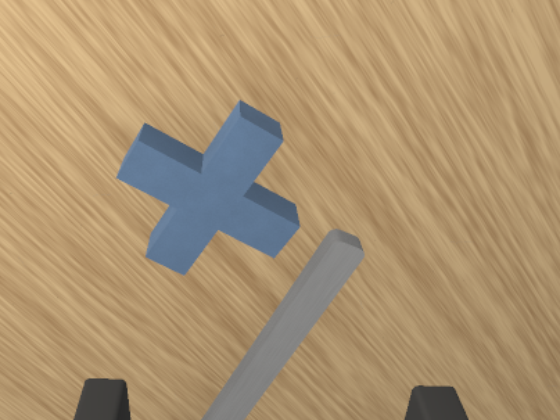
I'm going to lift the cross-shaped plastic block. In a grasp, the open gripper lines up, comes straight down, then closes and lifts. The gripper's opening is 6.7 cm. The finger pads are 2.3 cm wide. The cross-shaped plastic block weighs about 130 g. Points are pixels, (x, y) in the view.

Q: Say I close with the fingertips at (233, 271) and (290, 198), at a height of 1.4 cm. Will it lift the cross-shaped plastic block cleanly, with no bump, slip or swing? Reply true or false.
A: true
